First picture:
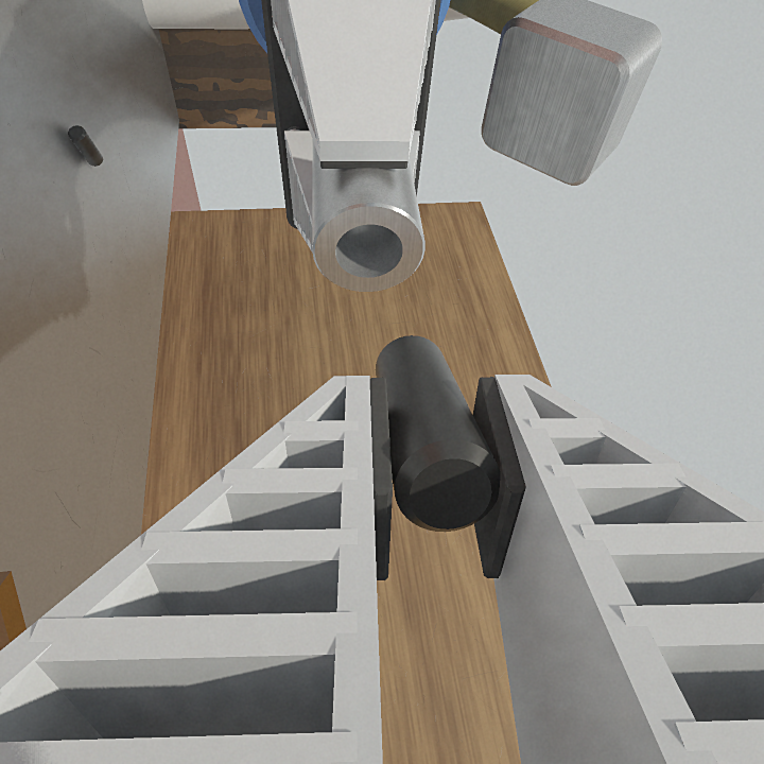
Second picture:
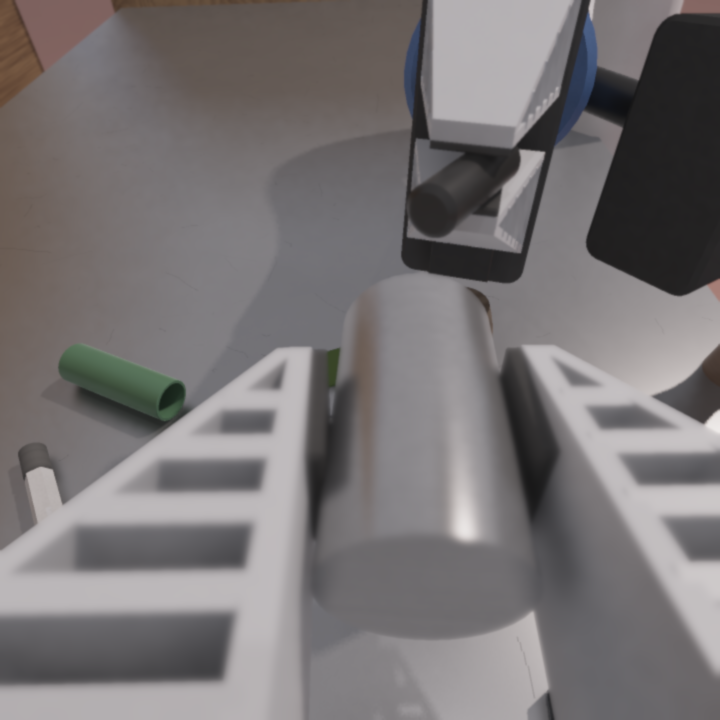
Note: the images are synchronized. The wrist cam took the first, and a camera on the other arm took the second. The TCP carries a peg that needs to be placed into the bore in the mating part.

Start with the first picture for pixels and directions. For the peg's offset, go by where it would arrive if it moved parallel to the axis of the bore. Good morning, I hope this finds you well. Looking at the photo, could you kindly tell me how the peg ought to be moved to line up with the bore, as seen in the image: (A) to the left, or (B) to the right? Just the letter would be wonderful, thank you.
A

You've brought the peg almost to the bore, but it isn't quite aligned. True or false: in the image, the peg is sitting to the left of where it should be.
False

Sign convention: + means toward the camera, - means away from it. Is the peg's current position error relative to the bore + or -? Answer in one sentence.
The error is +.

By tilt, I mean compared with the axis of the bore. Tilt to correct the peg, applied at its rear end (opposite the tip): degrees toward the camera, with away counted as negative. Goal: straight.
-30.1°

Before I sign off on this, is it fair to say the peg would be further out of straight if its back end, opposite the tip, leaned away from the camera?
No

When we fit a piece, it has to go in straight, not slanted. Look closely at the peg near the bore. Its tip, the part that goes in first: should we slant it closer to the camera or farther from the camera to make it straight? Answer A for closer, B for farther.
A
